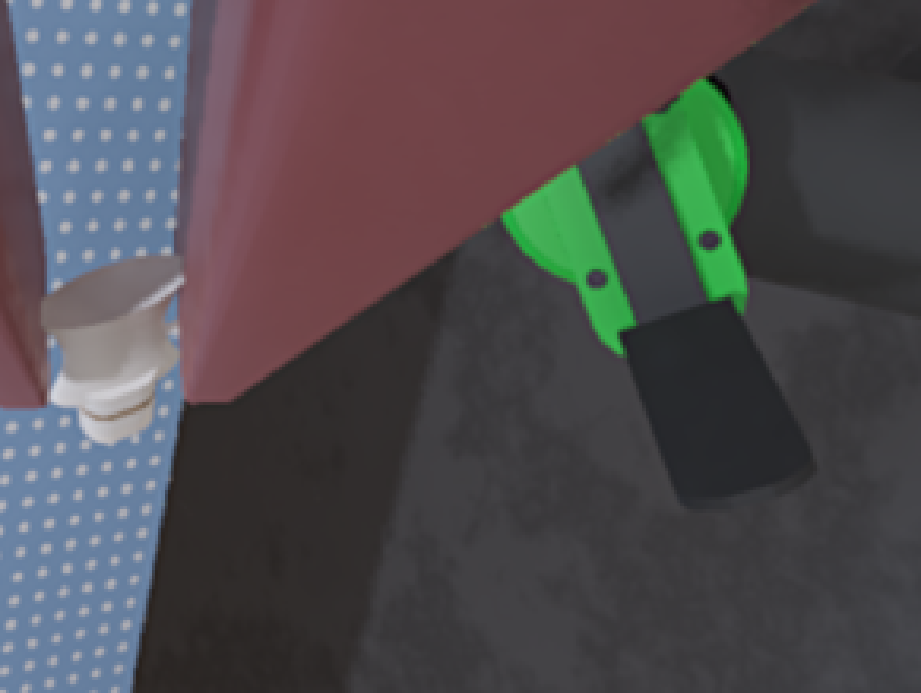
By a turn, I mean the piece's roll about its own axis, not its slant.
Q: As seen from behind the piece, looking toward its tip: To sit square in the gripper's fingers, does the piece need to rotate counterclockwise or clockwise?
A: Clockwise
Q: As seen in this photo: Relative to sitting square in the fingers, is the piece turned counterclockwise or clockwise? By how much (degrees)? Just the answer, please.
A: 18° counterclockwise
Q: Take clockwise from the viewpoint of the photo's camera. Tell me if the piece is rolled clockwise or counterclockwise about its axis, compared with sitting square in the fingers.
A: Counterclockwise
